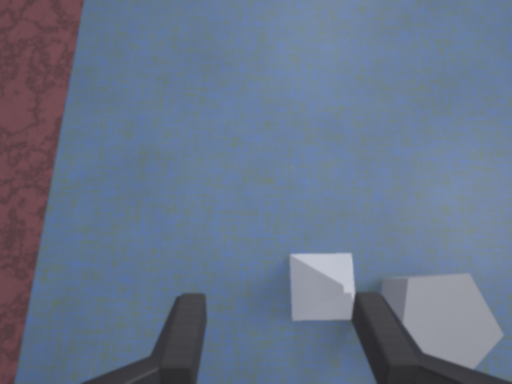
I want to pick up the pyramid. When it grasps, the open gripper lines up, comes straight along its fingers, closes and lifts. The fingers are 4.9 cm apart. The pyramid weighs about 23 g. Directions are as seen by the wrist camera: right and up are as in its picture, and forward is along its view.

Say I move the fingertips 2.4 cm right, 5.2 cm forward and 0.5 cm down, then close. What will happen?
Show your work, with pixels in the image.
Open fingertips: (270, 281) and (369, 280)
Their height above the table: 3.2 cm
Way in: clear.
The fingers overlap it by 1.7 cm from their tips.
Width at the pads: 1.6 cm
Once gripped, the pads press on it about 20° from head-on.
Weight: about 23 g
Center of mass: (328, 286)
The pads can hold that.
Answer: It's held firmly, and lifts cleanly.
